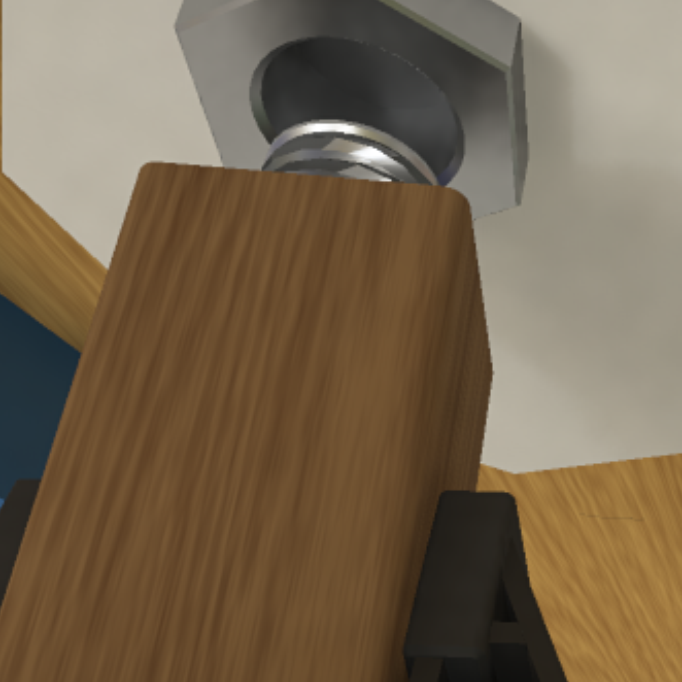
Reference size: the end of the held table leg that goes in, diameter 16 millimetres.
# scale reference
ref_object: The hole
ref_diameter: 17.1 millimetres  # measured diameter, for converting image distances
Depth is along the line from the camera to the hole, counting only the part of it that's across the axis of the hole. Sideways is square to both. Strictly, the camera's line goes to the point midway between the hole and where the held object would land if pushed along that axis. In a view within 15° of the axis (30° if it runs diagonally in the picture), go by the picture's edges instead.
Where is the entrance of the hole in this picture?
(359, 125)
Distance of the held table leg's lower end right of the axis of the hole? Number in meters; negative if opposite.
0.001
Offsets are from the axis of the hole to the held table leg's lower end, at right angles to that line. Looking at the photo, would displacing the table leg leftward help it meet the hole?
Yes
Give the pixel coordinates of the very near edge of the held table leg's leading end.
(370, 127)
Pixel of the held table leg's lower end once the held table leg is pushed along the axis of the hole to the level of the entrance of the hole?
(365, 145)
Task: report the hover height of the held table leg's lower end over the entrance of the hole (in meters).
0.005 m
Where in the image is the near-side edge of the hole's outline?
(376, 54)
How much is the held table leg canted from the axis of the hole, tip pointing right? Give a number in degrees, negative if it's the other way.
-1
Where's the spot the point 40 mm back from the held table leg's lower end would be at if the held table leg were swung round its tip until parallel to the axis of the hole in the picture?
(258, 582)
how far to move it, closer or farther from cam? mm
closer, 2 mm
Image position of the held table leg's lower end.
(356, 184)
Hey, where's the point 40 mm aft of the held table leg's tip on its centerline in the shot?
(270, 580)
